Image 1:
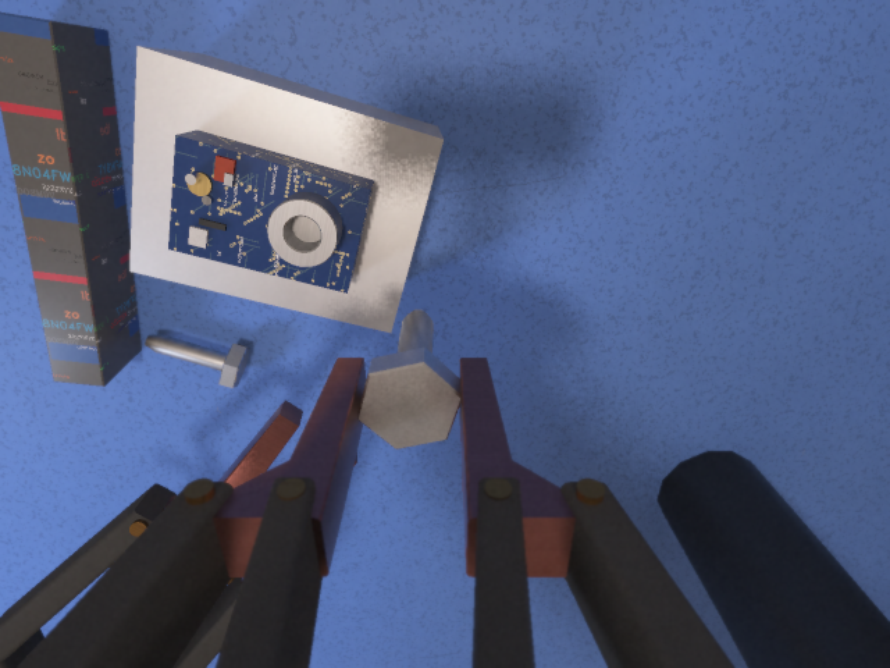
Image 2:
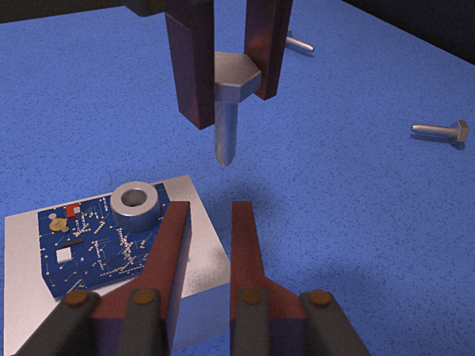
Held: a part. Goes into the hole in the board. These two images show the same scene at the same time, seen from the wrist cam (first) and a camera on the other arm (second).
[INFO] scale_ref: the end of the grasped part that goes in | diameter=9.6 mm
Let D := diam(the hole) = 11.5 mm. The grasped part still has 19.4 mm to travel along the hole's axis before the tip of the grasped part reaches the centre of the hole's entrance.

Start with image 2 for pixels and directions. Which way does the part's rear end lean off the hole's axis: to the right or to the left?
left
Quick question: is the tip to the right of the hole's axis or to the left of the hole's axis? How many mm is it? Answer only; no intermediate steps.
42.5 mm right
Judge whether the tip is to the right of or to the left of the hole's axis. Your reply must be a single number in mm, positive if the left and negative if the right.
-42.5
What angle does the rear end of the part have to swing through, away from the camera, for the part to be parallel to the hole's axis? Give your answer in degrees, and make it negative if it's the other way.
3
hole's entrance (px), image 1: (302, 234)
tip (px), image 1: (418, 318)
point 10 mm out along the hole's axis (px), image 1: (296, 243)
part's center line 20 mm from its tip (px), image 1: (415, 349)
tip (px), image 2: (224, 161)
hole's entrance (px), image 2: (134, 197)
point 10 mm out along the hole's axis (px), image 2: (131, 182)
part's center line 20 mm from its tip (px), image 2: (225, 127)
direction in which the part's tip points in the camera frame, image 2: [-0.03, 0.68, 0.74]
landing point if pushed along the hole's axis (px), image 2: (223, 191)
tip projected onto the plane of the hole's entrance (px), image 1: (418, 294)
